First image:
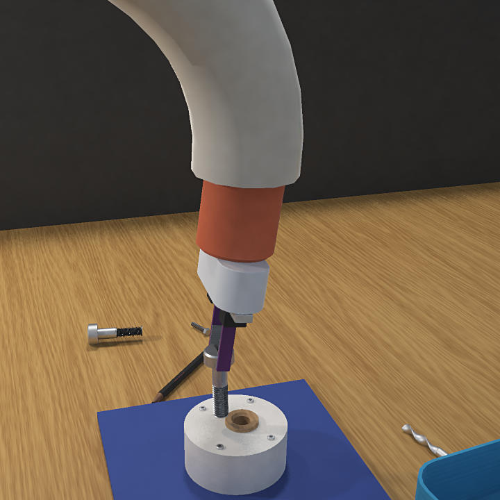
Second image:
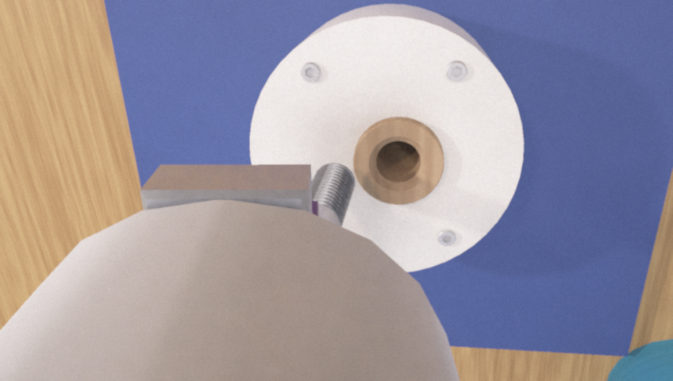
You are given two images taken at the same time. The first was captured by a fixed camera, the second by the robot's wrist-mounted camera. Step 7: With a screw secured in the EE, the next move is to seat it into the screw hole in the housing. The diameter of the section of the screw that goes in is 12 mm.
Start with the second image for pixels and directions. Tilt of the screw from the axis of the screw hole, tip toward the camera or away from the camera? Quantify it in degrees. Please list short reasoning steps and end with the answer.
If it were straight, the screw would be seen about 24° from end-on
It's seen about 24° from end-on
Its back end leans 24 - 24 = 0°
Answer: 0°
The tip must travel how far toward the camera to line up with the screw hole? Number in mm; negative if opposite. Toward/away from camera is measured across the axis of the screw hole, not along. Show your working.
The second image: tip at (334, 181), screw hole at (398, 164)
The first image: tip at (221, 414), screw hole at (241, 418)
Let g be the gap along the axis, d the offset away from the second image's camera, and s the offset to the right in the second image
s ≈ -16.9 mm
In the second image it looks 5.8 mm out along the axis: 0.36 g + 0.92 d + 0.14 s = 5.8
In the first image it looks 2.9 mm out along the axis: 0.82 g - 0.57 d + 0.07 s = 2.9
Solving: g = 8.8 mm, d = 5.4 mm
Answer: 5.4
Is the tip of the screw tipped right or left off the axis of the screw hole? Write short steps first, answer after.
Tip at (334, 181)
20 mm back along its center line: (322, 211)
If it were straight, that would be at (324, 212)
The difference has a component of 2.6 px left
At about 4.0 px/mm, that's 2.6 / 4.0 = 0.6 mm
Its back end leans asin(0.6 / 20) = 2° that way, so its tip points right
Answer: right
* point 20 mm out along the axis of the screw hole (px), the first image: (242, 396)
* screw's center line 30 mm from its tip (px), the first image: (219, 380)
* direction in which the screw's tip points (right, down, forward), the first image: [0.02, 0.93, 0.36]
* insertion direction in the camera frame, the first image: [-0.02, 0.93, 0.37]
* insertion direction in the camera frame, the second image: [0.13, -0.41, 0.90]
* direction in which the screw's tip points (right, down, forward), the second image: [0.16, -0.39, 0.91]
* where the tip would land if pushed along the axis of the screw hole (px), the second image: (338, 170)
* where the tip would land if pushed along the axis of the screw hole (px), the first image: (221, 423)
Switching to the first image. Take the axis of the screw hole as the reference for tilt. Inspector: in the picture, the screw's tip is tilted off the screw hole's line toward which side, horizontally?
Right
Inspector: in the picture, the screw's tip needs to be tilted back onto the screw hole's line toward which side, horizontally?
Left
